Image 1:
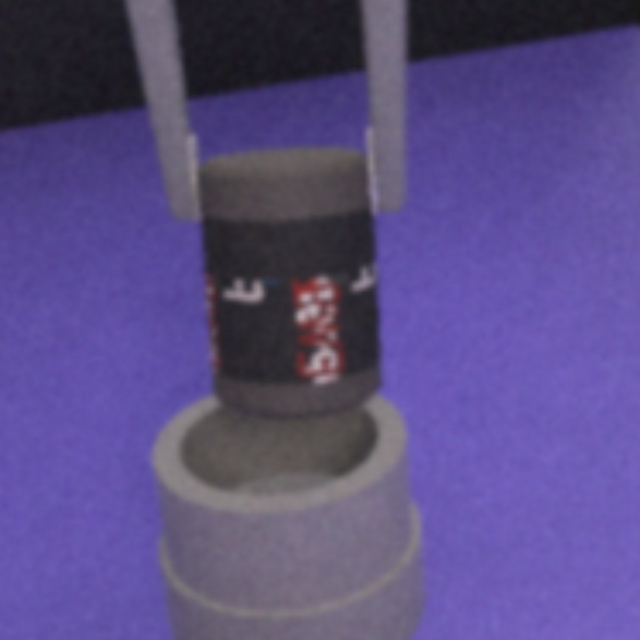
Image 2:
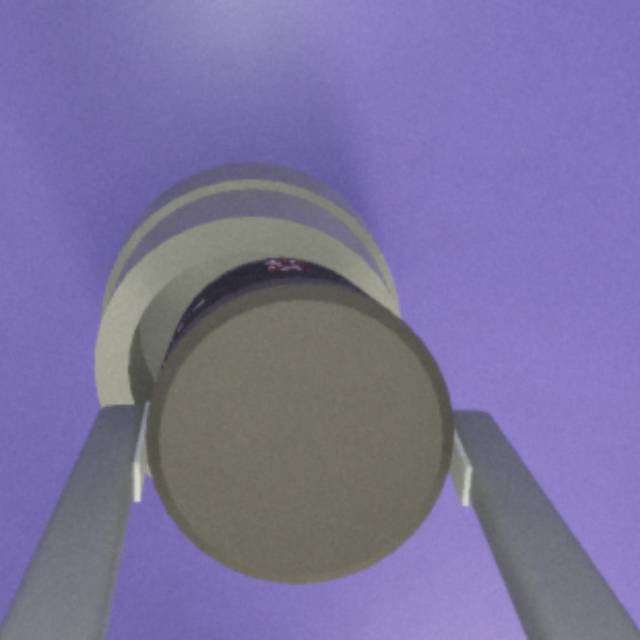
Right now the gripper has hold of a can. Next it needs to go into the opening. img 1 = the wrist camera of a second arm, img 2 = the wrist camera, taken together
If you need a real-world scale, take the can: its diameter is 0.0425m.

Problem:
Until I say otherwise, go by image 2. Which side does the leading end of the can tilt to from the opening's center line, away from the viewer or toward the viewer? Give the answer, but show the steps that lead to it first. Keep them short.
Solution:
If it were straight, the can would be seen about 21° from end-on
It's seen about 10° from end-on
Its tail end leans 21 - 10 = 11° toward the viewer, so its leading end points away from the viewer
=> Away

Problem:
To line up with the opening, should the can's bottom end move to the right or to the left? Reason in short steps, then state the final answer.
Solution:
Leading end at [279, 368], opening at [251, 372]
Gap along the axis ≈ 10.0 mm
Pushed straight in, it lands at [277, 350]
Its miss has a component of 27.3 px to the right
Scale that way ≈ 4.97 px/mm
Offset = 27.3 / 4.97 = 5.5 mm
=> Left

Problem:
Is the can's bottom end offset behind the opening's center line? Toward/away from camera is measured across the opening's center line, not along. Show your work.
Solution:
Image 2: leading end at [279, 368], opening at [251, 372]
Image 1: leading end at [298, 393], opening at [279, 438]
Let g be the gap along the axis, d the offset away from image 2's camera, and s the offset to the right in image 2
s ≈ 5.5 mm
In image 2 it looks -0.6 mm out along the axis: 0.36 g + 0.93 d - 0.03 s = -0.6
In image 1 it looks 10.5 mm out along the axis: 0.86 g - 0.51 d - 0.06 s = 10.5
Solving: g = 10.0 mm, d = -4.3 mm
=> No
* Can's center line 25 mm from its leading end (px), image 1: [292, 295]
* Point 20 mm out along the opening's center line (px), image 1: [271, 367]
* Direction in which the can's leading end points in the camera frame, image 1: [0.06, 0.99, 0.15]
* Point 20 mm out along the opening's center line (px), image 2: [253, 411]
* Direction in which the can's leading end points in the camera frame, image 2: [-0.02, -0.21, 0.98]
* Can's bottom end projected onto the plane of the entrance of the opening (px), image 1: [301, 428]

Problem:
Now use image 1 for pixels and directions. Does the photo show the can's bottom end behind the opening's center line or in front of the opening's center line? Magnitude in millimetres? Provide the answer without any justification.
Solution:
3.7 mm behind
